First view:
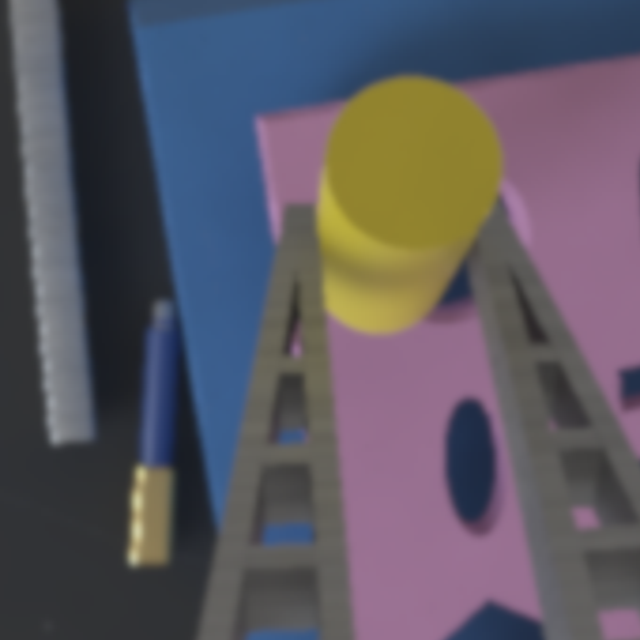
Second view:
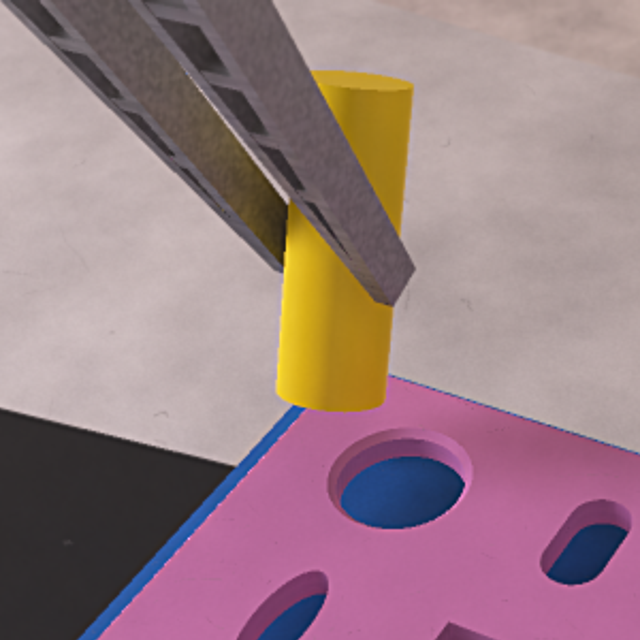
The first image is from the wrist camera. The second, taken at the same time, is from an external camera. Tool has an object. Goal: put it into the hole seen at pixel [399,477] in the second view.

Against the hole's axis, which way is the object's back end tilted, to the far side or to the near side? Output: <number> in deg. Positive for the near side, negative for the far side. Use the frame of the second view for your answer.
-22
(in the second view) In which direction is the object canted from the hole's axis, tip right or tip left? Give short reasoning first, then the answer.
Tip at (330, 394)
50 mm back along its center line: (355, 80)
If it were straight, that would be at (280, 129)
The difference has a component of 83.1 px right
At about 6.8 px/mm, that's 83.1 / 6.8 = 12.2 mm
Its back end leans asin(12.2 / 50) = 14° that way, so its tip points left
Final answer: left
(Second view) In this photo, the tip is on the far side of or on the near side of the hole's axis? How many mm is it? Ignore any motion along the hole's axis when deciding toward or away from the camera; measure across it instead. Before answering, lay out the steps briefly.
The second view: tip at (330, 394), hole at (399, 477)
The first view: tip at (379, 267), hole at (449, 241)
Let g be the gap along the axis, d the offset away from the second view's camera, and s the offset to the right in the second view
s ≈ -8.7 mm
In the second view it looks 15.0 mm out along the axis: 0.73 g + 0.68 d + 0.01 s = 15.0
In the first view it looks -4.6 mm out along the axis: 0.31 g - 0.95 d = -4.6
Solving: g = 12.4 mm, d = 8.9 mm
Final answer: far side, 8.9 mm
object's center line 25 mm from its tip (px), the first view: (394, 222)
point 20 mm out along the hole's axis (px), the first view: (484, 274)
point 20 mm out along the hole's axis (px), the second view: (384, 384)
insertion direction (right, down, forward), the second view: [0.09, 0.69, 0.71]
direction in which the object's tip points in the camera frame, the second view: [-0.10, 0.92, 0.38]
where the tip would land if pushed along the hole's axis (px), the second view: (341, 450)
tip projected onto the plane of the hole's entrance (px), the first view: (363, 247)
